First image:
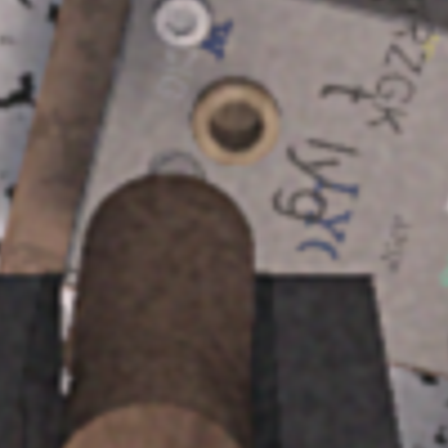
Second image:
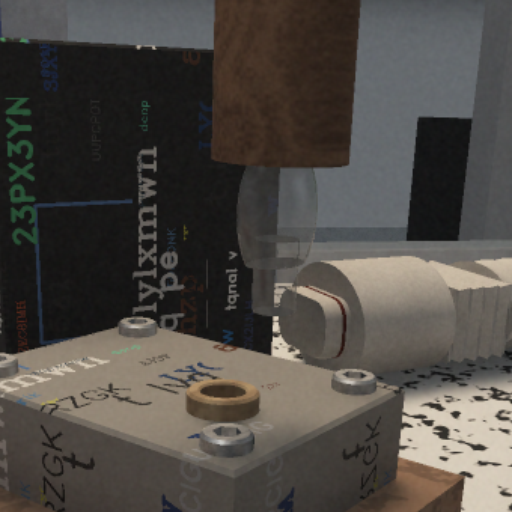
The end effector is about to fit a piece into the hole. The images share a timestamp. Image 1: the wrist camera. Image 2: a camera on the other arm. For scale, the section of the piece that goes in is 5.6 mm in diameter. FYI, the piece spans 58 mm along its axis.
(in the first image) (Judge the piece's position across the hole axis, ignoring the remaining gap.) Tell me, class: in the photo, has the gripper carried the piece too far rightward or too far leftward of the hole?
It has carried it too far leftward.
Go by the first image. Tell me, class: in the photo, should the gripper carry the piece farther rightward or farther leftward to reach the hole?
It should carry it farther rightward.
